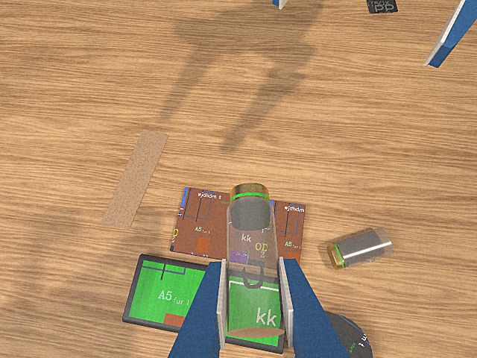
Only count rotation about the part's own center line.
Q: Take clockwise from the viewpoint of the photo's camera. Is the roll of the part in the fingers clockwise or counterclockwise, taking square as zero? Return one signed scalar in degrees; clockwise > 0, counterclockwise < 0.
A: 0.0
